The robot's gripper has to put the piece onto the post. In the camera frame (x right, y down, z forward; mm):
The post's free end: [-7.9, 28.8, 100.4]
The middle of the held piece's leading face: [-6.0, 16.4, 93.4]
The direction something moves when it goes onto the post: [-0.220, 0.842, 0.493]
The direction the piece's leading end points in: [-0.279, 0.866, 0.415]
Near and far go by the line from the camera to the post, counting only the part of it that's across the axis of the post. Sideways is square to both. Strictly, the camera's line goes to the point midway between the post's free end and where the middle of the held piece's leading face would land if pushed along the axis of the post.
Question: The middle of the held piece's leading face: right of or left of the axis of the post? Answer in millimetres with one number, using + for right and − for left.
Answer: -1.3

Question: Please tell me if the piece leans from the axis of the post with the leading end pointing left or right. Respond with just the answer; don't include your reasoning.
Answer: left

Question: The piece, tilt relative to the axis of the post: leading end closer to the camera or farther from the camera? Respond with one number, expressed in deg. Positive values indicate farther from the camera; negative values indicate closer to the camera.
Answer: -5
